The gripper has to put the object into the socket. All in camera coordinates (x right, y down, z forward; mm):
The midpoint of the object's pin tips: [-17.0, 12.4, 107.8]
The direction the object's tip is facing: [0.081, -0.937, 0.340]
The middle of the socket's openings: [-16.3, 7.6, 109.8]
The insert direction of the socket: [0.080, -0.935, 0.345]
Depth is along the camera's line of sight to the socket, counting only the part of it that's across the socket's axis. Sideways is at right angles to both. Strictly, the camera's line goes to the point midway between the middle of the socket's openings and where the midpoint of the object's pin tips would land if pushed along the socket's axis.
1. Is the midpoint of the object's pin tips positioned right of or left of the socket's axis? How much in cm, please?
0.03 cm left
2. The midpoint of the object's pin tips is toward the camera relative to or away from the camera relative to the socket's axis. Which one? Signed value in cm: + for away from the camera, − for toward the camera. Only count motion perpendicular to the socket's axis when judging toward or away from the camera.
-0.01
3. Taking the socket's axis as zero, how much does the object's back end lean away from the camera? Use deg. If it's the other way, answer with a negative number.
0
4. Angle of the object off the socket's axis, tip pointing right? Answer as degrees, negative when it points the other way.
0
